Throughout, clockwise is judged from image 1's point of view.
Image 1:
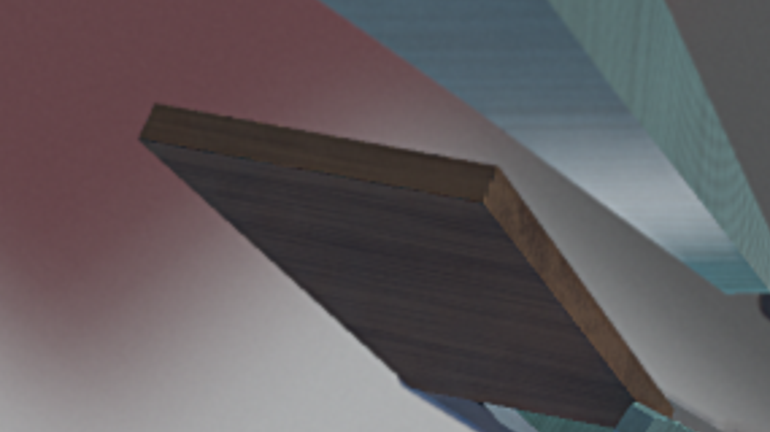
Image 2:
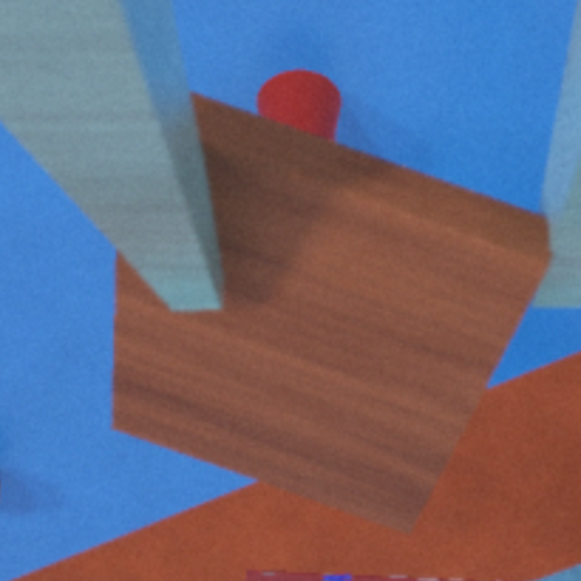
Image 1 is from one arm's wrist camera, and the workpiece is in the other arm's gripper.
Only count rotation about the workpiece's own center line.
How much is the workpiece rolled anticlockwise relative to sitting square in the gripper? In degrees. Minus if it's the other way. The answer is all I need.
18
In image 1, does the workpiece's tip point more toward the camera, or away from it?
toward
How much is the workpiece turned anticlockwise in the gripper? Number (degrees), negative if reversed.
18
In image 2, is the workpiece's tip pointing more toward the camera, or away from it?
away
